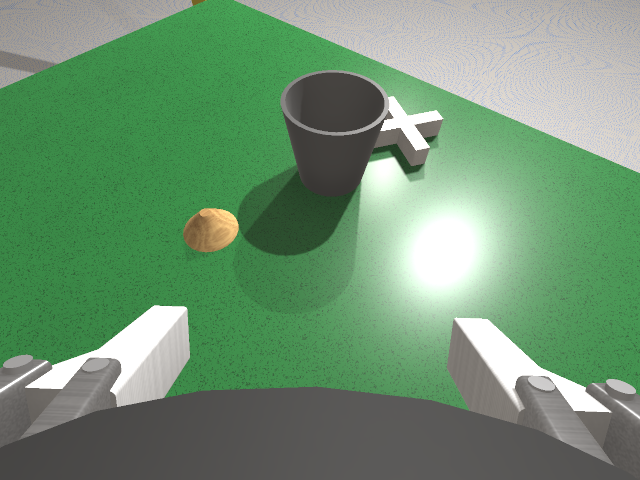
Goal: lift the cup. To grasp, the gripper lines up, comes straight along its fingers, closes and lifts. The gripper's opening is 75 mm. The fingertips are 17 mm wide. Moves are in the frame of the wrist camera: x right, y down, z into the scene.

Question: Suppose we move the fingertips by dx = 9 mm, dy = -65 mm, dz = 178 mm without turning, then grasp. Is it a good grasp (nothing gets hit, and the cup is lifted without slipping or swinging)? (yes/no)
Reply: no

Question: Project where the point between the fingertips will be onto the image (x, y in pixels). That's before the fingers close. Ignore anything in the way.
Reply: (331, 191)

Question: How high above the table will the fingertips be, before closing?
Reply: 33 mm
